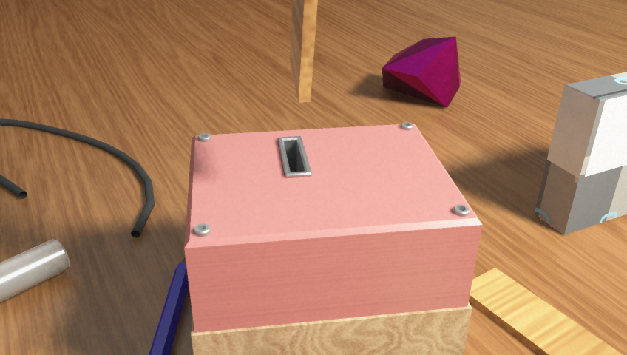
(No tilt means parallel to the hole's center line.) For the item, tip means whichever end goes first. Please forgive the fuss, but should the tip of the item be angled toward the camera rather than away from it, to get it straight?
Yes

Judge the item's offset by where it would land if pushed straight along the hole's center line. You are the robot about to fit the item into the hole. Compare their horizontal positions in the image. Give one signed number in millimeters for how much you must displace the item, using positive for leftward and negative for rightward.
+2.2 mm

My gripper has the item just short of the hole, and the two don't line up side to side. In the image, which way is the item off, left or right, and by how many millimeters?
Right, 2.2 mm

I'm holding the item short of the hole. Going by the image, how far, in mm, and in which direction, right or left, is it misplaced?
2.2 mm, right

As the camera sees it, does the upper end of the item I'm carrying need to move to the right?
No

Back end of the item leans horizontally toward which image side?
Right

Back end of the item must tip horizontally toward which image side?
Left

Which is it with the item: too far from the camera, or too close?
Too close to the camera, 21.7 mm.
